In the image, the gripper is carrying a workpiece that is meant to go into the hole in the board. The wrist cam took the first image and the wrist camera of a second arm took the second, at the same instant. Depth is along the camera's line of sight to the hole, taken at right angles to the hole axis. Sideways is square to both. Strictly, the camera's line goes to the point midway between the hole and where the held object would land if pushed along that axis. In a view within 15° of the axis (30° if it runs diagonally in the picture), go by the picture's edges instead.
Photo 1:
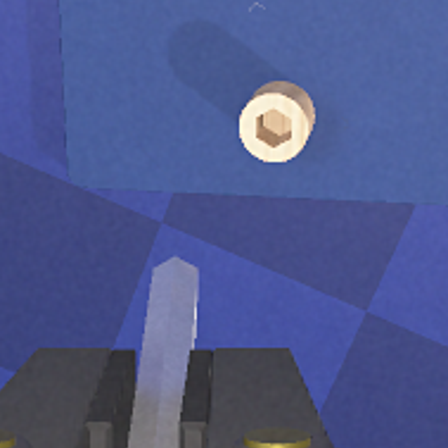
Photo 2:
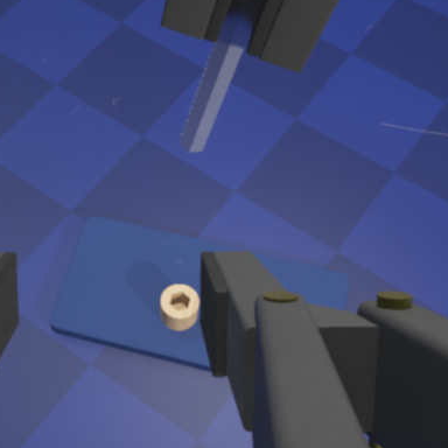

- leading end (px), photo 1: (175, 279)
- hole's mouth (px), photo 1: (273, 128)
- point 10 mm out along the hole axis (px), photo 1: (263, 145)
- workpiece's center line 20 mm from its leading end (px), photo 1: (169, 341)
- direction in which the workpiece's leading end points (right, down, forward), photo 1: [0.00, -0.39, 0.92]
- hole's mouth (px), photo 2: (179, 301)
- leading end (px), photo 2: (191, 142)
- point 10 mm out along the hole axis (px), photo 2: (181, 284)
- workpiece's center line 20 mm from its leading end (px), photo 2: (215, 80)
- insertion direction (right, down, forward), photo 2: [0.00, 0.49, 0.87]
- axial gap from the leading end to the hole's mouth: 71.3 mm
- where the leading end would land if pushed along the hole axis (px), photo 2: (177, 296)
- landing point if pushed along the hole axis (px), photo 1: (267, 120)
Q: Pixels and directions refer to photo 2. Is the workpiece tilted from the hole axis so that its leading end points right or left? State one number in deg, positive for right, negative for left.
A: -10
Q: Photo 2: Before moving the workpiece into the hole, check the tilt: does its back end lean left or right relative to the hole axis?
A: right
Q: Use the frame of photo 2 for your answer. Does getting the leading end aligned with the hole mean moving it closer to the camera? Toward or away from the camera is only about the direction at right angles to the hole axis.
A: yes
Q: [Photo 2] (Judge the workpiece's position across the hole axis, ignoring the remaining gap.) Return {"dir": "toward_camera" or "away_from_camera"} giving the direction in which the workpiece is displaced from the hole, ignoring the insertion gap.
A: {"dir": "away_from_camera"}
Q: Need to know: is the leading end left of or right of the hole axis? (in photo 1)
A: left
